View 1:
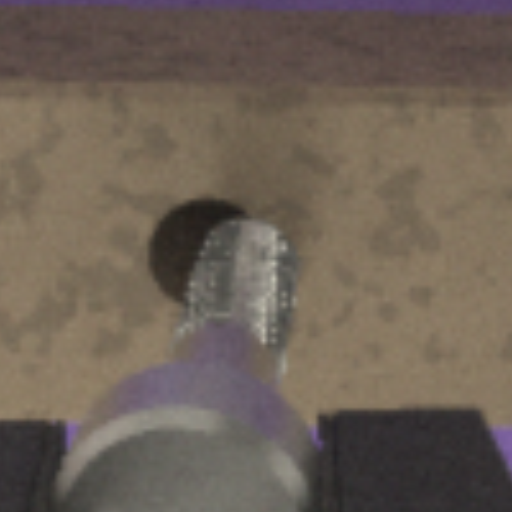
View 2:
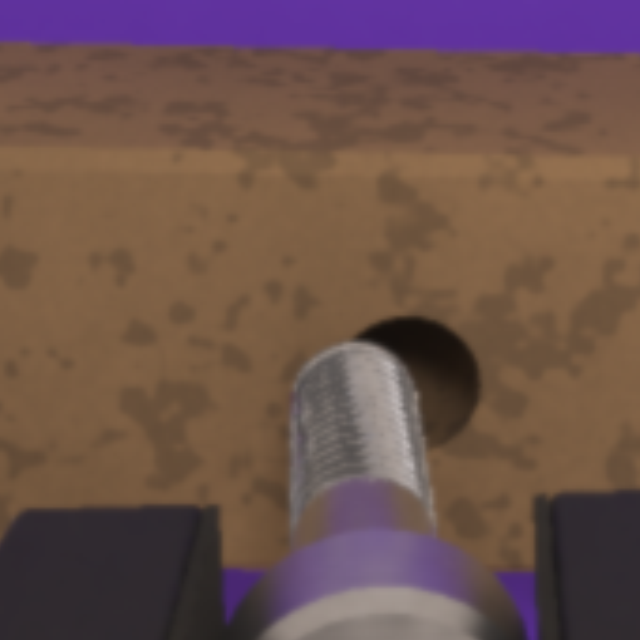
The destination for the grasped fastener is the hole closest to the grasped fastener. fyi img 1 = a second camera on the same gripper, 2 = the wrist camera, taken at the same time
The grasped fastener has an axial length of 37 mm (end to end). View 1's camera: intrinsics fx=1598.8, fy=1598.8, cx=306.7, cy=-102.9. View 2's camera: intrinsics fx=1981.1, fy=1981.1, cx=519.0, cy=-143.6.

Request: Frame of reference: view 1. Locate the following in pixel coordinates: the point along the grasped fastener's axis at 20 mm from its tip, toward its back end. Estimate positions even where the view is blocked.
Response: (218, 388)

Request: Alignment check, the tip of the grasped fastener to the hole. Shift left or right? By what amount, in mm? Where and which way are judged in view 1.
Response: 3.4 mm left

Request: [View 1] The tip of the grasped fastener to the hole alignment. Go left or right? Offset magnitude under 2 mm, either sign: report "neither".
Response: left

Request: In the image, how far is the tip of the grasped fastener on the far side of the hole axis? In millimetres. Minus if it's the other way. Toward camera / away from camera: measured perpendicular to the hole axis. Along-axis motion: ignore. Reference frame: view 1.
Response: -0.3

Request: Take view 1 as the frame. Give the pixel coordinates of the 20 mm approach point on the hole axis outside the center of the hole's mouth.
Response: (195, 372)

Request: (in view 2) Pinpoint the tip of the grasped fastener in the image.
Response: (353, 399)

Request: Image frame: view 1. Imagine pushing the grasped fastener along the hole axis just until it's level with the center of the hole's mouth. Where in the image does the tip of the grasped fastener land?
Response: (250, 253)

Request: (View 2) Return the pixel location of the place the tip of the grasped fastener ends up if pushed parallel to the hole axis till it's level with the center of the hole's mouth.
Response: (354, 386)

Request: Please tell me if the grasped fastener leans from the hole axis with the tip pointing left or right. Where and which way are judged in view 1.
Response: right

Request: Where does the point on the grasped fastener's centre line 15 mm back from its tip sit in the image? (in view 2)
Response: (361, 514)

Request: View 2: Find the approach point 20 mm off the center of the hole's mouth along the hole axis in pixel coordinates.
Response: (396, 546)

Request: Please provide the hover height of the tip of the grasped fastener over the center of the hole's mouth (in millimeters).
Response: 1.9

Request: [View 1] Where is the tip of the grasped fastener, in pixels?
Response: (249, 262)

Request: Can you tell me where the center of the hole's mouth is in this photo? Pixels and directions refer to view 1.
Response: (207, 254)

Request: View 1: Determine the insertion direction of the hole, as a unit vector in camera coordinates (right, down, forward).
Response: [-0.02, -0.17, 0.98]

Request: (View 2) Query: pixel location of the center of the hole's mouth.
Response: (407, 384)

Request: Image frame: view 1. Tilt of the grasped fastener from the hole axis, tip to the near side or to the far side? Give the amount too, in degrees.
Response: 1.2° to the near side

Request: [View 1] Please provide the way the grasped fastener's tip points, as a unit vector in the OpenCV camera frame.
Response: [0.07, -0.19, 0.98]
